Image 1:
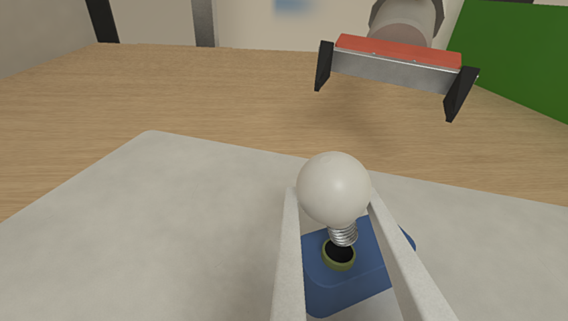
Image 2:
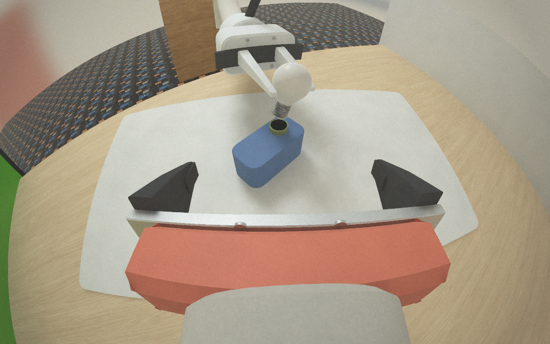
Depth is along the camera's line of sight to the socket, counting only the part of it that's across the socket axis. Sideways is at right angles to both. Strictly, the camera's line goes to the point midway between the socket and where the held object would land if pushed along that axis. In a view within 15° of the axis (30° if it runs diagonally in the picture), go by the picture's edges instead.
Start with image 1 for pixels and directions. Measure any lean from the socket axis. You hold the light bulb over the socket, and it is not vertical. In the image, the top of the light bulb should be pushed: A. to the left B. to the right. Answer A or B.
B
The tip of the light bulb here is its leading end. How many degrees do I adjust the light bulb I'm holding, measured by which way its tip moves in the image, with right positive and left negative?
-17°
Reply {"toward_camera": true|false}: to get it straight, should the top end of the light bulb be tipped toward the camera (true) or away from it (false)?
{"toward_camera": false}
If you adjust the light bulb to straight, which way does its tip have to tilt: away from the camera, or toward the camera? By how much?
Toward the camera, 10 degrees
